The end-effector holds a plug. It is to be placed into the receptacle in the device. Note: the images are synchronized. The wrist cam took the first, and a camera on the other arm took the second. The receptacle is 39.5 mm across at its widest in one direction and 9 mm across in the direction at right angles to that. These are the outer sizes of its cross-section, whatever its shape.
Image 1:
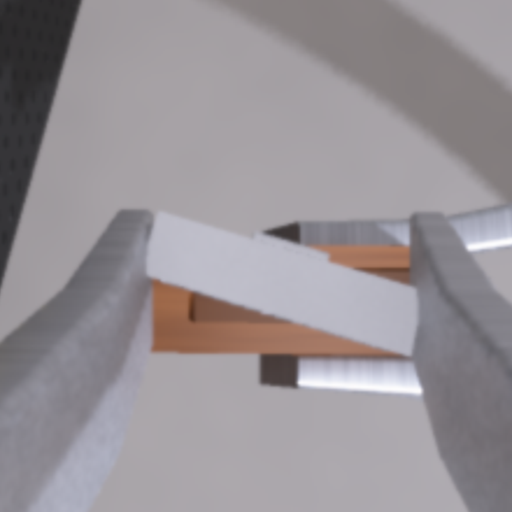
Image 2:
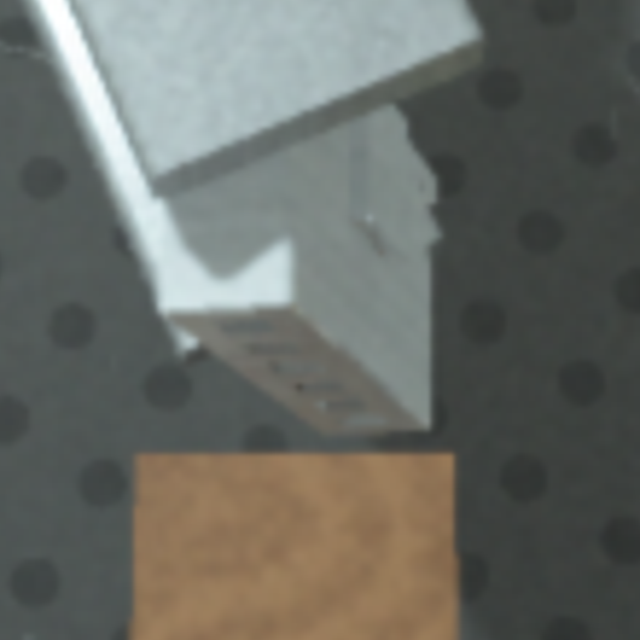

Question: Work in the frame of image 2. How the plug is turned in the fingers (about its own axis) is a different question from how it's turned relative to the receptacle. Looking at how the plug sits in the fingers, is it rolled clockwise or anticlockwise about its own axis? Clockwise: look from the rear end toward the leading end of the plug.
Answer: Clockwise
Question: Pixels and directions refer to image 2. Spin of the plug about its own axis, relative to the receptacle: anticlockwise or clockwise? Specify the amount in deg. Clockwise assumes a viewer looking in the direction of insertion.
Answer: 15 degrees clockwise
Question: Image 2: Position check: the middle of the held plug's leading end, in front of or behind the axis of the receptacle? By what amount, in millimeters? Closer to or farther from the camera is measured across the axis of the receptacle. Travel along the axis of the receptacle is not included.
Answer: 3.3 mm behind
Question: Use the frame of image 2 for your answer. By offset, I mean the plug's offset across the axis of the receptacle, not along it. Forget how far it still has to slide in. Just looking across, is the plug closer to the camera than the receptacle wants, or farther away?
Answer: farther away
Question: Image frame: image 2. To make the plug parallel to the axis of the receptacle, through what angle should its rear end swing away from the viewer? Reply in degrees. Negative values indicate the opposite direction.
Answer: 3
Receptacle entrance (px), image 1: [303, 294]
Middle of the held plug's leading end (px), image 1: [281, 289]
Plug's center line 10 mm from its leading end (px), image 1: [281, 285]
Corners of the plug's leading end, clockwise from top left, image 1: [175, 228], [404, 297], [392, 352], [158, 281]
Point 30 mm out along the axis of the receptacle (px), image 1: [297, 285]
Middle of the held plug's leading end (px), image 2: [309, 378]
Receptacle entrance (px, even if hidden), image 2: [304, 538]
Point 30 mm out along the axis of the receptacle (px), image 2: [303, 97]
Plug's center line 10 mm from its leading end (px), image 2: [309, 232]
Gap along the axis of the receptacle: 11.3 mm
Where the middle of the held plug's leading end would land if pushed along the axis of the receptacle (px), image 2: [309, 548]
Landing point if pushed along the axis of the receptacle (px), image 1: [284, 292]
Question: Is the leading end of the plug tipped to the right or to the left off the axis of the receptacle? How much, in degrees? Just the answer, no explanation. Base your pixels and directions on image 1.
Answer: 3 degrees left
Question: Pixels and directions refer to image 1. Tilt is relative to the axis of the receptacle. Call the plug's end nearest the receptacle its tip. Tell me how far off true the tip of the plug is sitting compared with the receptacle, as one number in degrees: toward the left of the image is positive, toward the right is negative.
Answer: 3°
